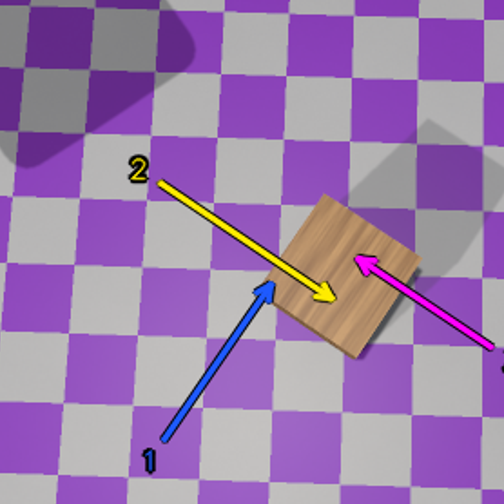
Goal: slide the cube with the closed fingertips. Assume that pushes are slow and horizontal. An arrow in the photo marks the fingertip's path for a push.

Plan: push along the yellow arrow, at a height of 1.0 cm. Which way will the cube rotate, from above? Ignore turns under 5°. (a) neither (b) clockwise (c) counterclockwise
c
